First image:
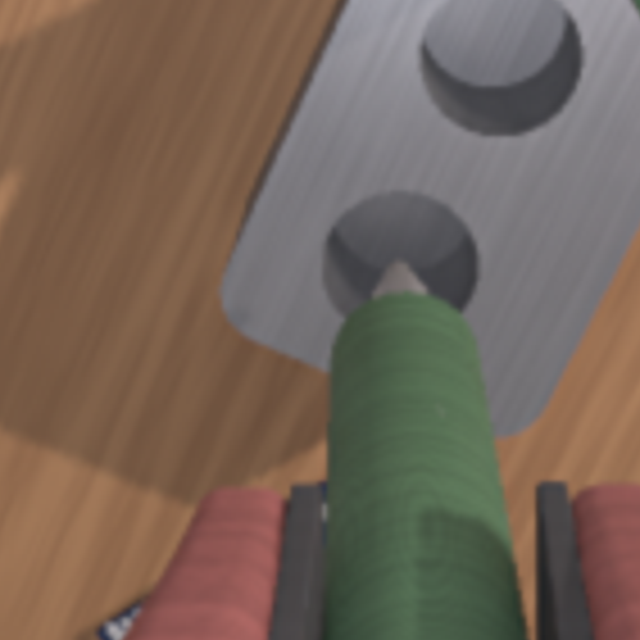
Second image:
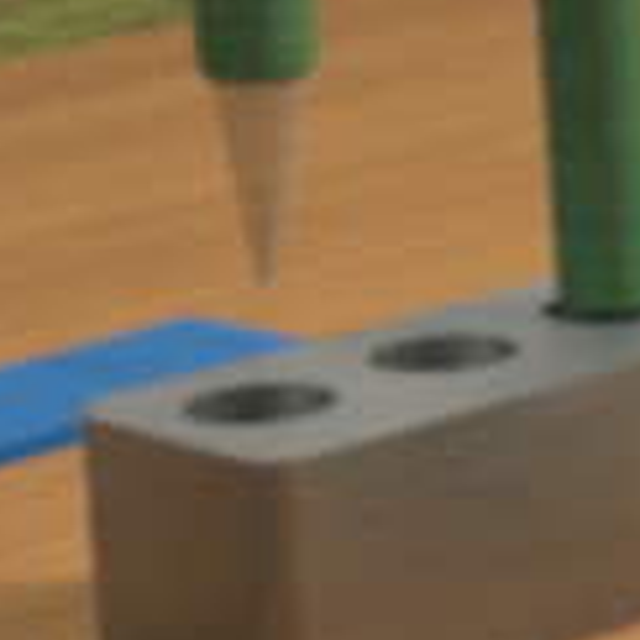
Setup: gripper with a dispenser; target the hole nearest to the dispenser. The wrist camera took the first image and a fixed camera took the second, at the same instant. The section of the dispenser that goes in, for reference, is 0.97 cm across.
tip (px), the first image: [398, 271]
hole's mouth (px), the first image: [400, 267]
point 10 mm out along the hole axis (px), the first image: [399, 302]
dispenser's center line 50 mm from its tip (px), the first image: [416, 527]
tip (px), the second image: [266, 279]
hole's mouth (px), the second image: [258, 403]
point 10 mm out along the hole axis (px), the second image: [250, 304]
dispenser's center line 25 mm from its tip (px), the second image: [255, 31]
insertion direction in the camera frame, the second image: [0.07, 0.99, 0.08]
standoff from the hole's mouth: 11.6 mm
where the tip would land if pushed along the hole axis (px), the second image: [275, 394]
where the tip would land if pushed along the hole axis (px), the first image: [399, 232]

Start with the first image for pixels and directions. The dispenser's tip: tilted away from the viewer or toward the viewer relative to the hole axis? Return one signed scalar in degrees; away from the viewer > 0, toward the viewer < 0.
0.0

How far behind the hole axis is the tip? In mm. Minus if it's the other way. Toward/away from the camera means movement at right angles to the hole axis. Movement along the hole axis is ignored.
-3.6

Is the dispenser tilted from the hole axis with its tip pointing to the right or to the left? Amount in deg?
left, 2.0°

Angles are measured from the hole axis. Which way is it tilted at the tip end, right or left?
left

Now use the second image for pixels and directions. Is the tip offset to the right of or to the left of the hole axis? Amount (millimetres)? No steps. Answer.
right, 1.8 mm

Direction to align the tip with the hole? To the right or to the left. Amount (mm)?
left, 1.8 mm
